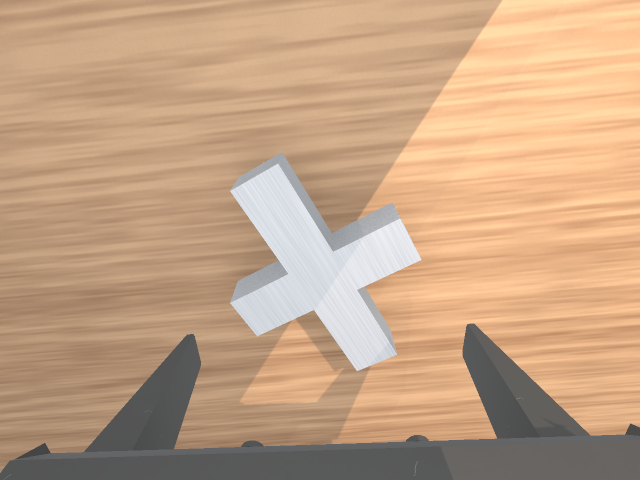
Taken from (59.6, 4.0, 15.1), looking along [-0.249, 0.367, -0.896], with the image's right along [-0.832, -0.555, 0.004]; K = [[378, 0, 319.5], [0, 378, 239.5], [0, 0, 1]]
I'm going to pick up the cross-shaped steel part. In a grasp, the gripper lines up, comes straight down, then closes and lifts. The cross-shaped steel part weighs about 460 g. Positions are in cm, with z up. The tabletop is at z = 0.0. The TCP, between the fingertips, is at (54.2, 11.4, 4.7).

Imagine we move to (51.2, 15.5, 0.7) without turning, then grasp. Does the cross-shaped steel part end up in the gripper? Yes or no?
No
